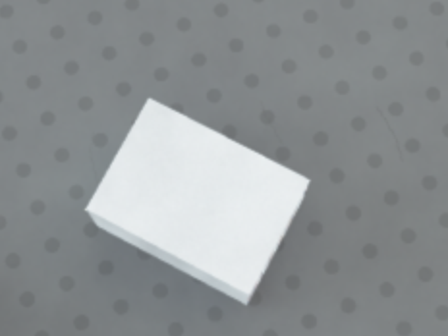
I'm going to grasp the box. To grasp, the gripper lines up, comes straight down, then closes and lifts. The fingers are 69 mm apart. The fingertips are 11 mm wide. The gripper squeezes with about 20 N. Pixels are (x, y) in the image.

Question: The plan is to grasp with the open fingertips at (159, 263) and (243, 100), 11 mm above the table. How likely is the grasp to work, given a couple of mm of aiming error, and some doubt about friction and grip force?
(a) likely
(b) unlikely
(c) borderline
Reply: a
